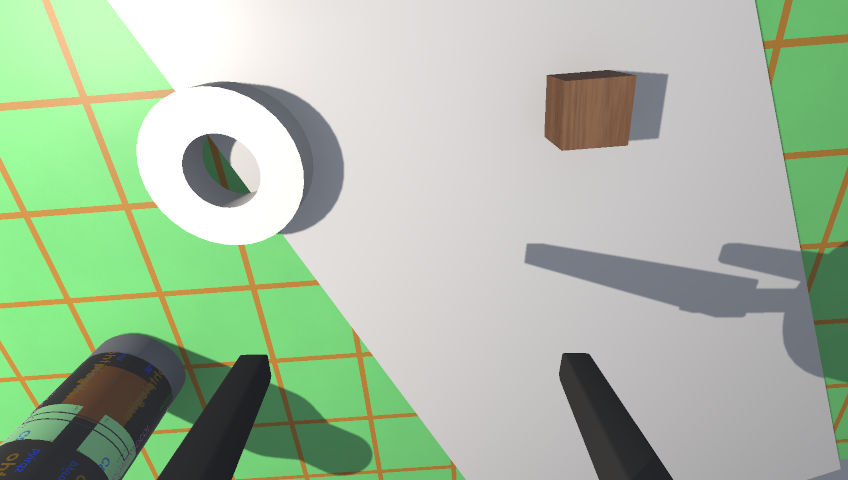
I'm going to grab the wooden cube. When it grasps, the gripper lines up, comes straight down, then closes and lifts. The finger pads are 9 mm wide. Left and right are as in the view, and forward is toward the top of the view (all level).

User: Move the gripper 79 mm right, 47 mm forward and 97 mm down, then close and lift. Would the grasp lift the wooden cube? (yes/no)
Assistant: yes
